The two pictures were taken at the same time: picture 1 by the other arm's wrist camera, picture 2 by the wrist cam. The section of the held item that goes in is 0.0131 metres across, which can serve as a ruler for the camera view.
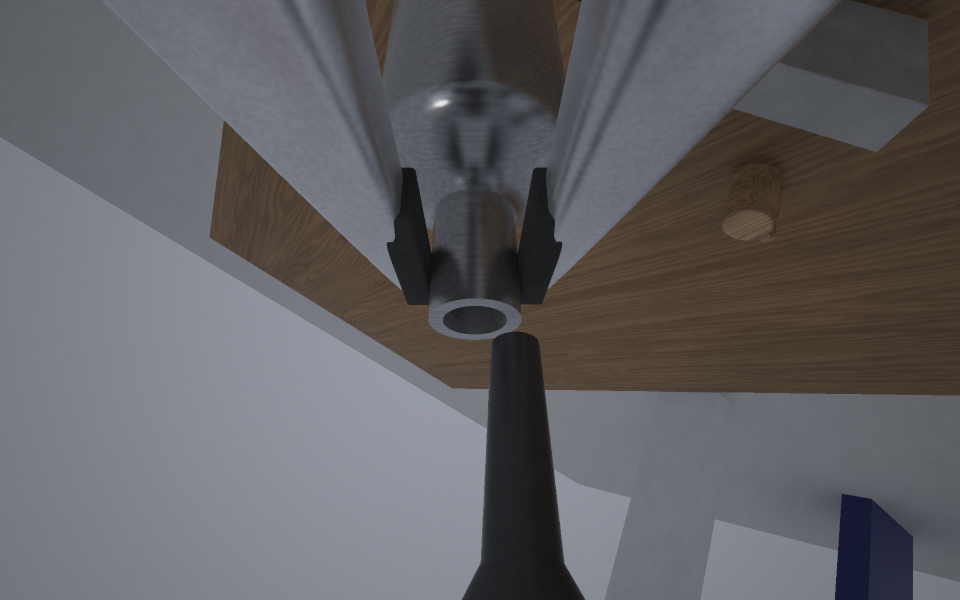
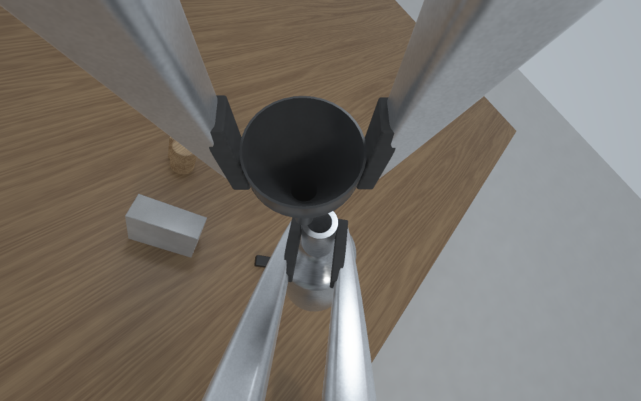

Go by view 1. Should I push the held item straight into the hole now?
No. Tilt the held item's back end 11° away from the camera, pivoting on its leading end. Shift the held item 9 mm left and 1 mm away from the camera. Then slide it straight in.
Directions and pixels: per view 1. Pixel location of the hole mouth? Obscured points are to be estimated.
[475, 321]
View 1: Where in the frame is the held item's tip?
[515, 345]
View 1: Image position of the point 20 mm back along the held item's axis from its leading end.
[518, 434]
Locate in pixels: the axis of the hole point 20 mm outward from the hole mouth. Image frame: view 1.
[475, 408]
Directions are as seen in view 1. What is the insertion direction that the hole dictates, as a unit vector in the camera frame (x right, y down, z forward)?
[-0.01, -0.88, 0.48]
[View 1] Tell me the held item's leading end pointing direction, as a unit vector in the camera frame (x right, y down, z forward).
[0.03, -0.77, 0.64]
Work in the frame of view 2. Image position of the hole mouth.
[319, 221]
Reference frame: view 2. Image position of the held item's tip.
[304, 216]
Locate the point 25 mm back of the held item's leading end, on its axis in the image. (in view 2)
[304, 201]
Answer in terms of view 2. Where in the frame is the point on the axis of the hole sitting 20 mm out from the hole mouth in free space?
[321, 204]
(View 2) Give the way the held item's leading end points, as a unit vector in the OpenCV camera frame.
[-0.05, 0.33, 0.94]
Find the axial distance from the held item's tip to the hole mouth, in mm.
7
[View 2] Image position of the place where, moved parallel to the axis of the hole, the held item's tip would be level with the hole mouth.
[304, 221]
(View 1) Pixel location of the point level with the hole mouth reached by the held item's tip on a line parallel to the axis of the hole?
[513, 317]
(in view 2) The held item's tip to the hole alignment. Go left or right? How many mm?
9 mm right
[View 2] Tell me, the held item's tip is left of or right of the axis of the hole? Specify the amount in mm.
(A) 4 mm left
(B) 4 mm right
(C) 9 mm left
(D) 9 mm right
C
